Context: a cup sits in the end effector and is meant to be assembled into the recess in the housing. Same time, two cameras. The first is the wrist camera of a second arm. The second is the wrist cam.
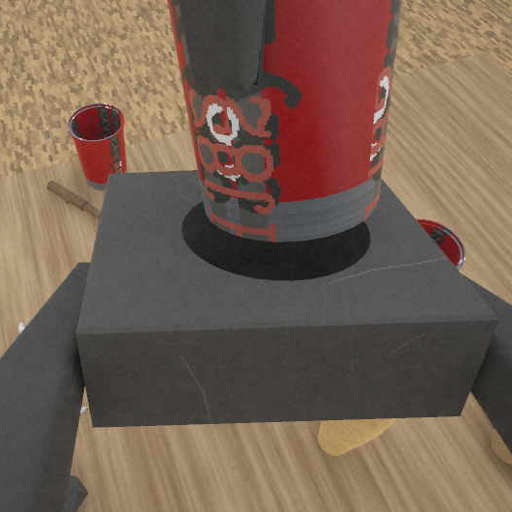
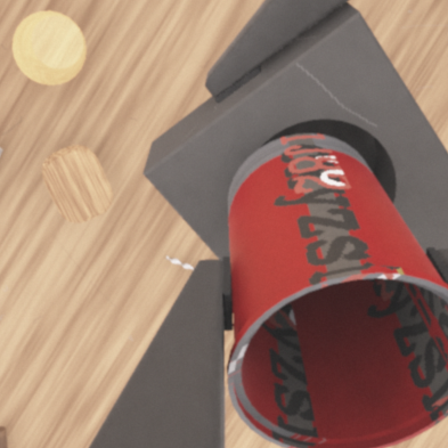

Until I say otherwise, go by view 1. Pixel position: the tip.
[288, 197]
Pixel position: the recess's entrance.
[273, 227]
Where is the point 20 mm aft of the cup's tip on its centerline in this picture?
[285, 108]
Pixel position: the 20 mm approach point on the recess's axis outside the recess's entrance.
[280, 140]
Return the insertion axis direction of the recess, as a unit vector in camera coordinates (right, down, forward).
[0.04, 0.83, 0.55]
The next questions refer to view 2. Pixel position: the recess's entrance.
[318, 194]
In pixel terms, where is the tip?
[300, 200]
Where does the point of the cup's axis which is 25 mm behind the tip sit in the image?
[318, 258]
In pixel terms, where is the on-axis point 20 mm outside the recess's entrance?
[330, 229]
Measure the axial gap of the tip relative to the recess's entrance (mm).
5.1 mm
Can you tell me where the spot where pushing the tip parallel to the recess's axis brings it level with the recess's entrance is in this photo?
[298, 192]
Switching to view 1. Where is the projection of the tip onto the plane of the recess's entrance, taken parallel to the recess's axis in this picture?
[286, 217]
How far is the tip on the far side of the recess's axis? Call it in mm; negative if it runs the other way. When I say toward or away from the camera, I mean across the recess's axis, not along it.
+4.6
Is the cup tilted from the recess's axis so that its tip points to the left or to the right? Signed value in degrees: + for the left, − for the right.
-7
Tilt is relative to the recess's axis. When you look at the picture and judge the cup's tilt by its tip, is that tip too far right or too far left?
The tip is too far right.
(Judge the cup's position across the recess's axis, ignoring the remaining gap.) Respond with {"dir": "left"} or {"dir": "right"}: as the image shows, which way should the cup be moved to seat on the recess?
{"dir": "left"}
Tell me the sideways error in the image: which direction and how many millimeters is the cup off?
Right, 2.6 mm
